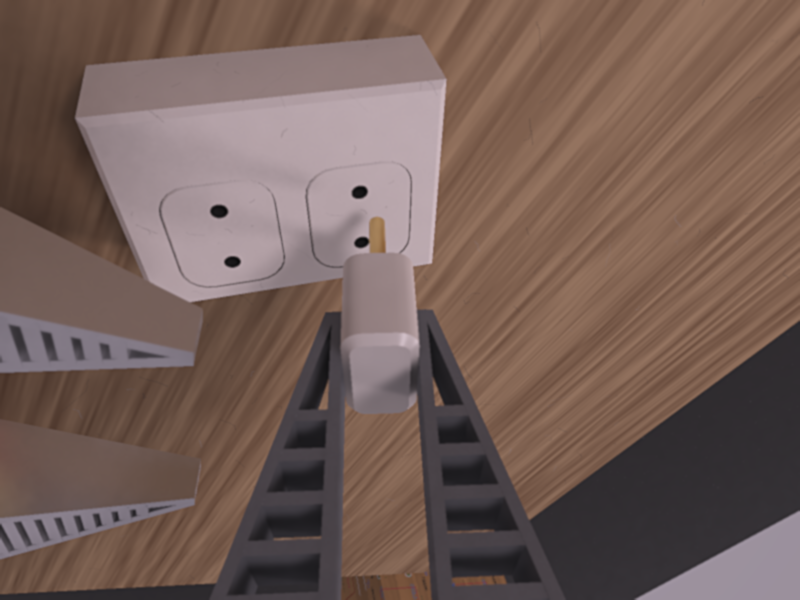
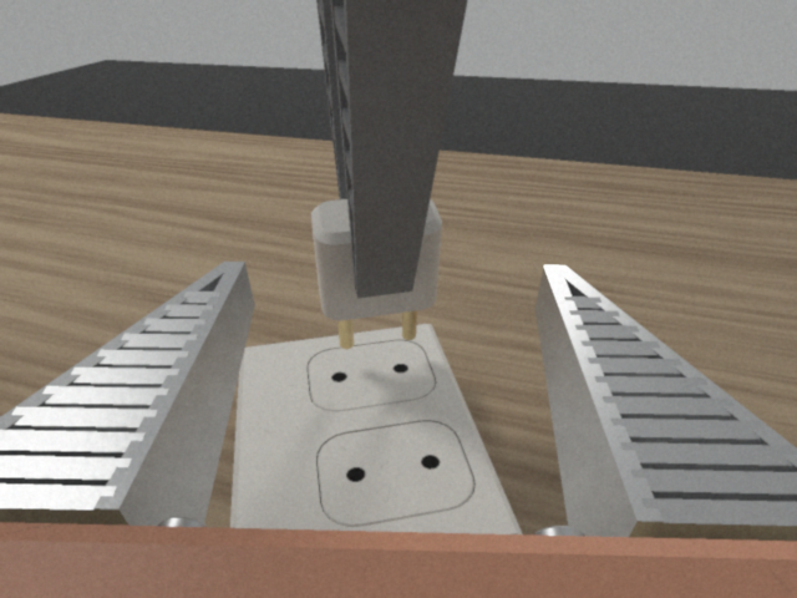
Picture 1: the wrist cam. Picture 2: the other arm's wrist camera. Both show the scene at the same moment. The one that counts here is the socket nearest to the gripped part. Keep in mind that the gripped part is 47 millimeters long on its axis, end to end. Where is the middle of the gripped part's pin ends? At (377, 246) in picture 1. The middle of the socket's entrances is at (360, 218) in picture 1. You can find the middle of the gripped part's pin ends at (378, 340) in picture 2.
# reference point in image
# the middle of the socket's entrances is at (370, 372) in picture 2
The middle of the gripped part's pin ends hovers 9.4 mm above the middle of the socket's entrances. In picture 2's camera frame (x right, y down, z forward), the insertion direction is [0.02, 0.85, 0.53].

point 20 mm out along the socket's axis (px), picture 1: (375, 265)
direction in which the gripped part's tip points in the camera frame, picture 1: [-0.04, -0.74, 0.67]
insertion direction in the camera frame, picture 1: [-0.24, -0.72, 0.65]
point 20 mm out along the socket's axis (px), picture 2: (366, 318)
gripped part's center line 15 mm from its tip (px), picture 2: (377, 304)
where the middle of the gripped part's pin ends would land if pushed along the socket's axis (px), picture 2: (379, 365)
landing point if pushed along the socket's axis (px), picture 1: (370, 225)
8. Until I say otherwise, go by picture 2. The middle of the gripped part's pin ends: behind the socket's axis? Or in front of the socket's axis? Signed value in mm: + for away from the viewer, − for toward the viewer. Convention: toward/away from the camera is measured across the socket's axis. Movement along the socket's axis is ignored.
3.3
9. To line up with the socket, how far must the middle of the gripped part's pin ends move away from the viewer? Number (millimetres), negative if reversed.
-3.3
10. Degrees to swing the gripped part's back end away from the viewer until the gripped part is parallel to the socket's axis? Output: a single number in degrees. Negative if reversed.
11.2
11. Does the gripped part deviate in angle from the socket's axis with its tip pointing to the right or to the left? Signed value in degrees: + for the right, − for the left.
-1.3
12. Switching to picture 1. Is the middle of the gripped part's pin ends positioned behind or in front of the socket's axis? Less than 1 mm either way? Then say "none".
behind
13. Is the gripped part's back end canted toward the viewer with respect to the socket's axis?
yes
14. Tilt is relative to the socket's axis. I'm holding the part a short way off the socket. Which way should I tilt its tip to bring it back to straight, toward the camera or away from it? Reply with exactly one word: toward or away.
toward
